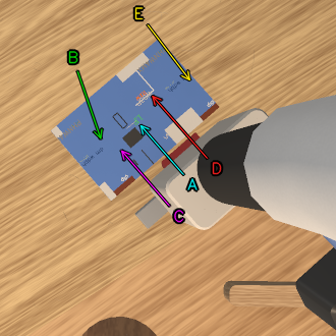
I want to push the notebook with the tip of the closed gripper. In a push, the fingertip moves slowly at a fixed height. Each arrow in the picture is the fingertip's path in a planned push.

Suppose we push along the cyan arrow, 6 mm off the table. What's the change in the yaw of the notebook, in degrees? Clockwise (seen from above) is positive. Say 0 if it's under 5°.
0
